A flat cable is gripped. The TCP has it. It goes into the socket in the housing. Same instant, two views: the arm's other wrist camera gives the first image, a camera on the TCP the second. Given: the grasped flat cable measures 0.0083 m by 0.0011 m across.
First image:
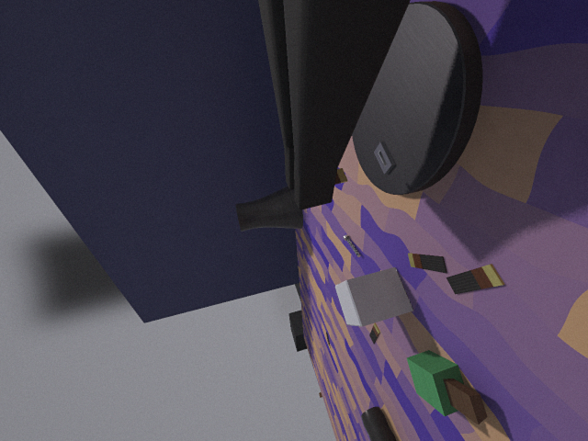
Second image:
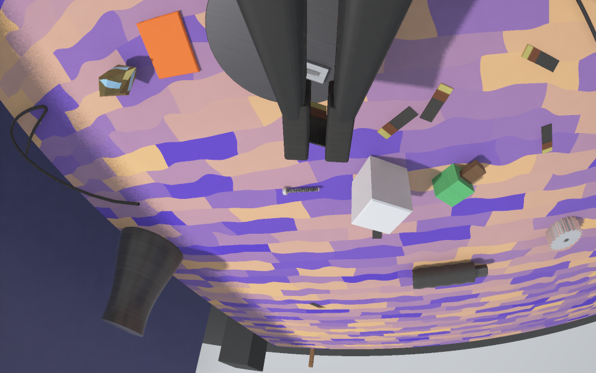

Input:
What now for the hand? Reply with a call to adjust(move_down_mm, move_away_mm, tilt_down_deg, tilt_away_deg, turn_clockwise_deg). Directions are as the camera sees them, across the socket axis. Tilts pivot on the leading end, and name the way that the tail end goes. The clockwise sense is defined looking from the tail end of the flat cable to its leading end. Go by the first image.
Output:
adjust(-5.4, 2.4, -3, 1, -1)
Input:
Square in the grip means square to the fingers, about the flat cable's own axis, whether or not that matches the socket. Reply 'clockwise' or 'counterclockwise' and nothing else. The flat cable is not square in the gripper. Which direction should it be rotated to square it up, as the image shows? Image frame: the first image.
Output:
counterclockwise
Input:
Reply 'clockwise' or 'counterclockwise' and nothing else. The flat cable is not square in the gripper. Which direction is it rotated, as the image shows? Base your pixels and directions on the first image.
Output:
clockwise
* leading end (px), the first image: x=344, y=174
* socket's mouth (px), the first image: x=382, y=158
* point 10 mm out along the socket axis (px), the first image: x=366, y=161
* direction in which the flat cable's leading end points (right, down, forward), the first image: [0.95, -0.25, 0.19]
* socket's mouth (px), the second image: x=310, y=71
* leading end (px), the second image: x=317, y=104
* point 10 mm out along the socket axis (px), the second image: x=308, y=81
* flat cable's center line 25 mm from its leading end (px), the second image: x=315, y=142
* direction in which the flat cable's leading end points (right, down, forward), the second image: [0.07, -0.77, 0.63]
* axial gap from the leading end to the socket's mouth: 25 mm
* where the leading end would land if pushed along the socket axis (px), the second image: x=321, y=76
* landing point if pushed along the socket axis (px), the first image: x=385, y=167
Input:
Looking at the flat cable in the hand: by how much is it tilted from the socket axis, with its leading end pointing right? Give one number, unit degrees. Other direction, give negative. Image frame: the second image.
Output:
-3
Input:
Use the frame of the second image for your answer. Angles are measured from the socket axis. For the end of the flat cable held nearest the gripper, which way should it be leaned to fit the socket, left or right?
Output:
left
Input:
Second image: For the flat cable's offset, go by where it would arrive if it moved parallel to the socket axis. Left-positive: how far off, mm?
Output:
-6 mm
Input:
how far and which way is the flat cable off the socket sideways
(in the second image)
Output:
6 mm right
